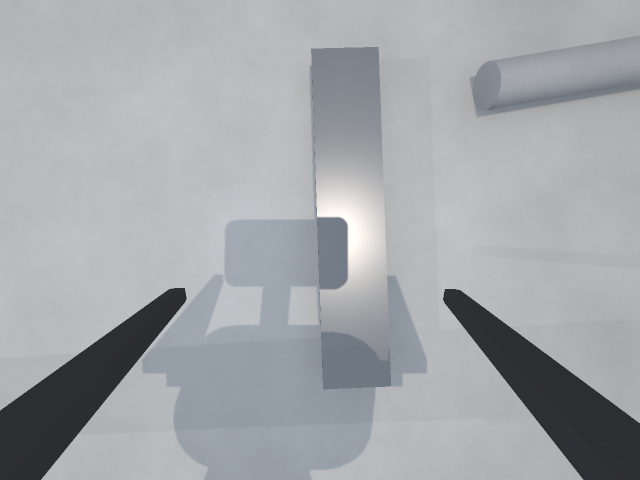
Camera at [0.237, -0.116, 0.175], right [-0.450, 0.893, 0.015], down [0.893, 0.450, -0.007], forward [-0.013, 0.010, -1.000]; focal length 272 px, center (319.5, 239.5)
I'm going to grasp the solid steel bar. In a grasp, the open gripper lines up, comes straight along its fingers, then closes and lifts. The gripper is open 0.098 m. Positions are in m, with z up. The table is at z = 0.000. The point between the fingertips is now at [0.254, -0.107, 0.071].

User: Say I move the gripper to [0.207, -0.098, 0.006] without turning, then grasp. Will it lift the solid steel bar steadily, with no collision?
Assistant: Yes.
